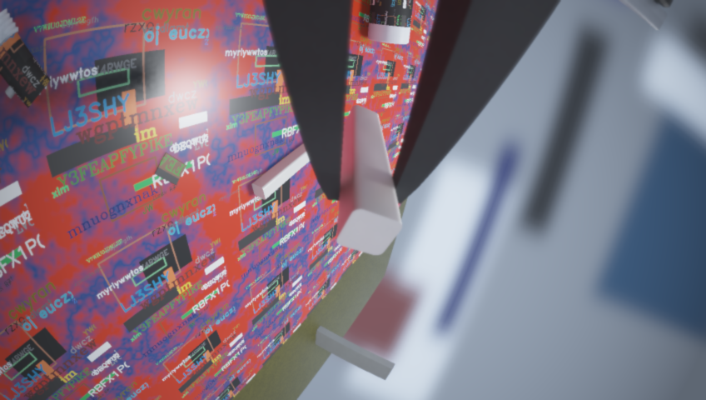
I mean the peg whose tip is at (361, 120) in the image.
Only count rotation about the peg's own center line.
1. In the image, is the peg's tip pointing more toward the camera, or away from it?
Away

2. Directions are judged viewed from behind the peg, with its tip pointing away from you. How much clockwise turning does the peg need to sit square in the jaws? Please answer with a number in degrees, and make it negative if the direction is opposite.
-20

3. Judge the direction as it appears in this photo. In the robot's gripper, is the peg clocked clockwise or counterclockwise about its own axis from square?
Clockwise
